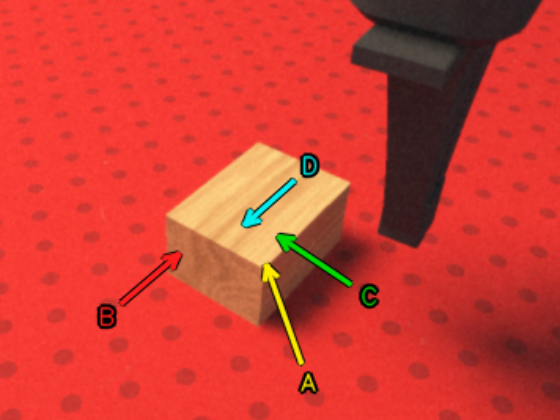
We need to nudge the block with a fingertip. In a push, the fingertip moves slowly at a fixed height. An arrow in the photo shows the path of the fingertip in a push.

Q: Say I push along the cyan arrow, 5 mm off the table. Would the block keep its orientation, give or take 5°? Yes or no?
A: No
